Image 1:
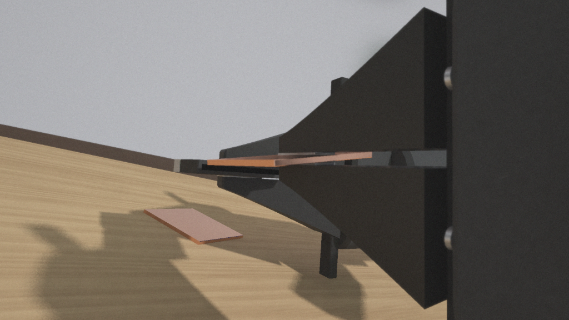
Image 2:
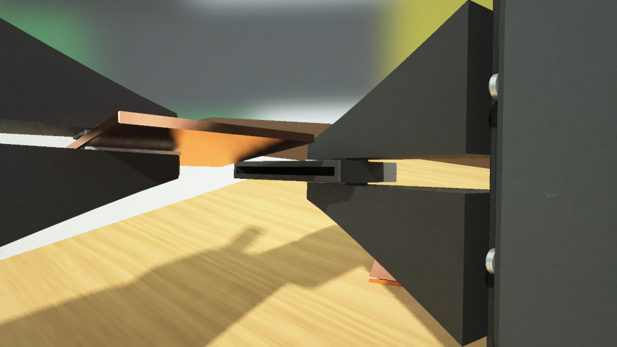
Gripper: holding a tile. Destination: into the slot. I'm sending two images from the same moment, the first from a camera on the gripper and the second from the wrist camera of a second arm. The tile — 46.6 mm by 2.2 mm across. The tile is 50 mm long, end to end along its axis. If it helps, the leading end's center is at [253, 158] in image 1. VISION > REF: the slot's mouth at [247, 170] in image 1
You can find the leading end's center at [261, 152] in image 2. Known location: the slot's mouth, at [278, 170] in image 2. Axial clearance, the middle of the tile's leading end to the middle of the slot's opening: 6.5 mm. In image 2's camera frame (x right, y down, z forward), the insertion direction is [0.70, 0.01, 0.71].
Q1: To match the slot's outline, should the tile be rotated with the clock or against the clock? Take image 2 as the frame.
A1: with
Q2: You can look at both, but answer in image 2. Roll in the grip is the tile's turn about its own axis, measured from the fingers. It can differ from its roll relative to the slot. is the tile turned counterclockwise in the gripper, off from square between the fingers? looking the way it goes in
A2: yes
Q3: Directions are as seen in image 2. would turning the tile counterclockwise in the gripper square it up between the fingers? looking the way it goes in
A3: no
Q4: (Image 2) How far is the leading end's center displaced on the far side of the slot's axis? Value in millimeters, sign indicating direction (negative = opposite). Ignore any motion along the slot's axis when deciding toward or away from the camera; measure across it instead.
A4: 1.1
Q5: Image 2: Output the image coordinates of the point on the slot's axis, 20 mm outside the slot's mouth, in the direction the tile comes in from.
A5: [225, 169]
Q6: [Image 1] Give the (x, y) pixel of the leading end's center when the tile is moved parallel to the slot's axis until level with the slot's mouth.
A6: [246, 158]
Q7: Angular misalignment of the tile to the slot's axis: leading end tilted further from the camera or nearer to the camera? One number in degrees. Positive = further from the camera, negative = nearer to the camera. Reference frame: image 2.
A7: -1
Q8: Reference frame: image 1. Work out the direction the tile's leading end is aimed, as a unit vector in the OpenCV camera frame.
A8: [-0.59, 0.00, 0.81]
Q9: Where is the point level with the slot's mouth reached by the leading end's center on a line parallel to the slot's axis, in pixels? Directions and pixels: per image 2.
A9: [277, 153]
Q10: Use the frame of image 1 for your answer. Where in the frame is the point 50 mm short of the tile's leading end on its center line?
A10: [328, 158]
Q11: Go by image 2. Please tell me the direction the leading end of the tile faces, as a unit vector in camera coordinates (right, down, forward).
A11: [0.71, 0.01, 0.70]
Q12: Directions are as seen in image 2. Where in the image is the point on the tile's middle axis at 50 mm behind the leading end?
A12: [81, 141]
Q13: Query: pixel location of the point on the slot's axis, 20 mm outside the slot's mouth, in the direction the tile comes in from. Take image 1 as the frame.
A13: [271, 171]
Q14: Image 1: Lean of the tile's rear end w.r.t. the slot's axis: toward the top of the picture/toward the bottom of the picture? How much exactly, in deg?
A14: 0 deg
